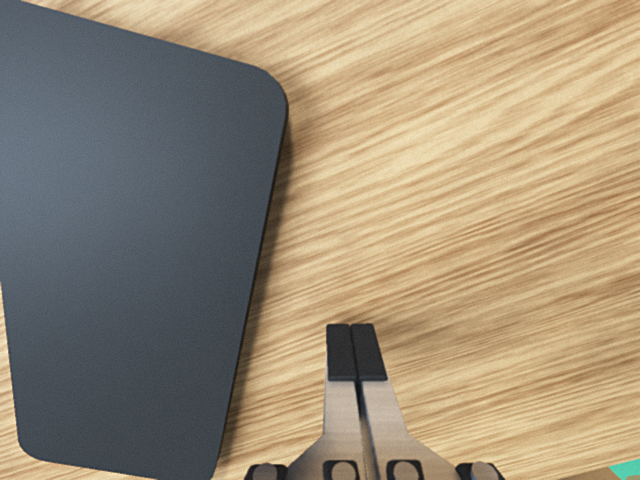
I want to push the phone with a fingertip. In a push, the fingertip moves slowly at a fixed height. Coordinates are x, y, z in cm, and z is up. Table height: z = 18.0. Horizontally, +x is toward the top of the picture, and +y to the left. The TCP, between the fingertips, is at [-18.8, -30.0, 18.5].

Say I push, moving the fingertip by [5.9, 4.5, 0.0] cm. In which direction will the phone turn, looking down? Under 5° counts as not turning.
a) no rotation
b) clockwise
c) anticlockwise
c

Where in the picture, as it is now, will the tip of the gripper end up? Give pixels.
[203, 174]
